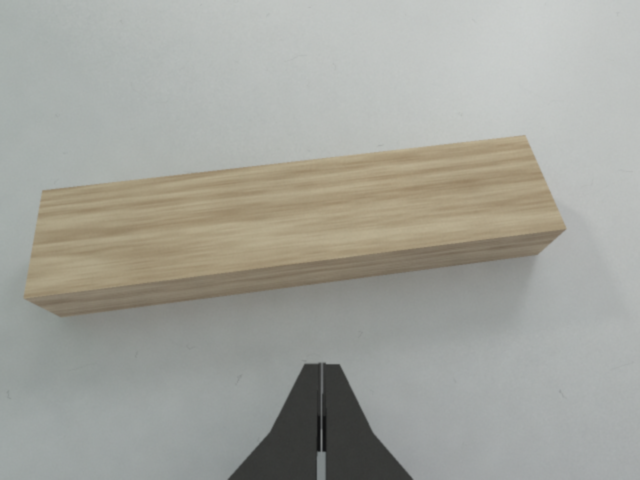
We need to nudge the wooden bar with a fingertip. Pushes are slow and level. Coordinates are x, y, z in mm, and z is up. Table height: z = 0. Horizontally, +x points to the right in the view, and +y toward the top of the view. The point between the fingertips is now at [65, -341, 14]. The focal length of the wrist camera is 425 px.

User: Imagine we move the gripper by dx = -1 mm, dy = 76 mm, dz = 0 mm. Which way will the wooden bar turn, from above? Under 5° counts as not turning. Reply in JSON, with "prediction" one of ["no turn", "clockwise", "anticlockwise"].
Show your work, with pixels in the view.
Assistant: The push goes from [321, 379] to [317, 156].
In the view, it goes mostly up.
The center of mass is at [299, 223]. Projected to the push's height, it's at [298, 217].
The push's line passes right of the center of mass.
Pushing up, right of the center of mass, turns it counterclockwise.
Answer: {"prediction": "anticlockwise"}

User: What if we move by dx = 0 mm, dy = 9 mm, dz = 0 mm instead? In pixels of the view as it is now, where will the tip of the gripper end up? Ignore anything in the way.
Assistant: [321, 348]

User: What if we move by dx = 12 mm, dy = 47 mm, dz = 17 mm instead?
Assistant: [361, 199]
